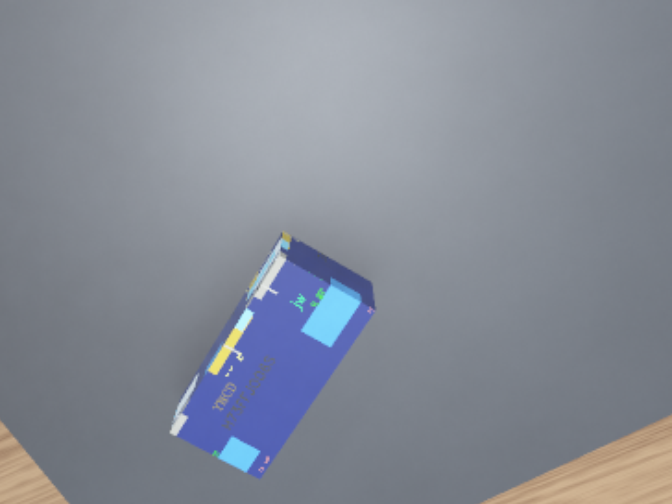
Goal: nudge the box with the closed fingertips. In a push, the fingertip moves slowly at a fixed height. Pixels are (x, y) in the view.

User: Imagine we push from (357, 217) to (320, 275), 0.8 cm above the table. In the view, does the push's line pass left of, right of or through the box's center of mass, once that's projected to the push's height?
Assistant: Through it

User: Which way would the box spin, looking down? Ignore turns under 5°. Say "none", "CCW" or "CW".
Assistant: none
